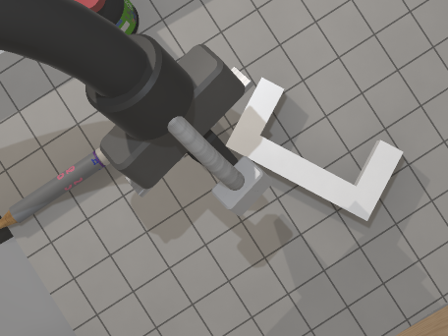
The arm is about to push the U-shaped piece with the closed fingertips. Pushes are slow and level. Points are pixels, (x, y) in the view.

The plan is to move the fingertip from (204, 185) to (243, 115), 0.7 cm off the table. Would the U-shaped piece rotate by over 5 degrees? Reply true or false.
true

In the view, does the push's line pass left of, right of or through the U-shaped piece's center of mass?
Left of it

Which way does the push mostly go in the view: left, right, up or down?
up
